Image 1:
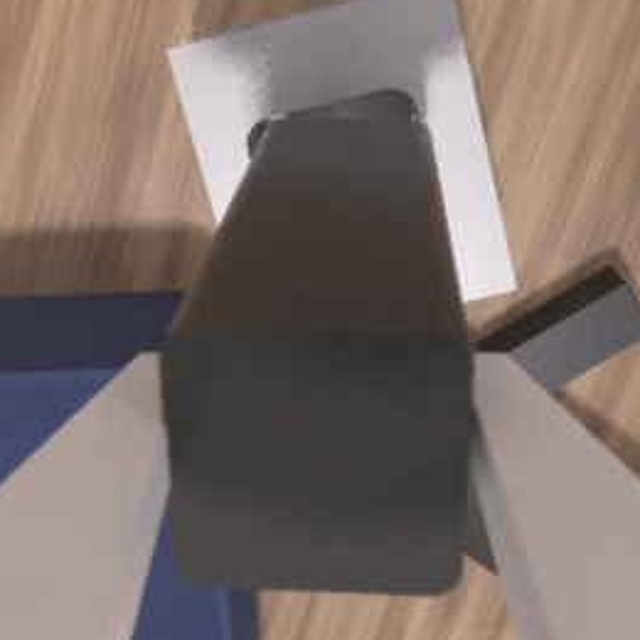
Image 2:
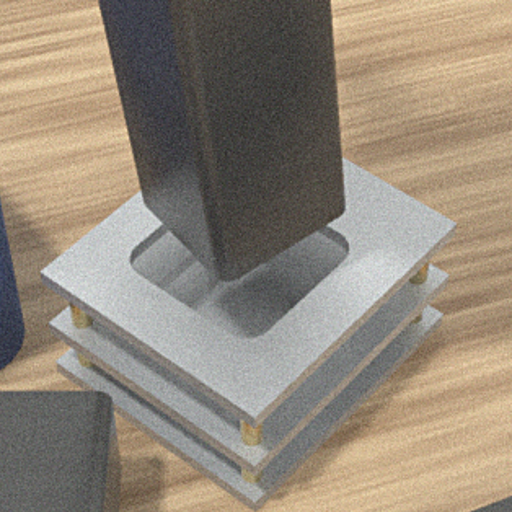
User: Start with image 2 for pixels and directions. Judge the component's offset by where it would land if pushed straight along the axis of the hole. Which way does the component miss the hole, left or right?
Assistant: right
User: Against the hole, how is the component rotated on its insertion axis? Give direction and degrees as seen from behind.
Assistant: Clockwise 14°
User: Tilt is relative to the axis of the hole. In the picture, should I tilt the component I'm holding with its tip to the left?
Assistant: Yes
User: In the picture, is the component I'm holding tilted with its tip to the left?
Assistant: No
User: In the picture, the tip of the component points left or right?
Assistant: right
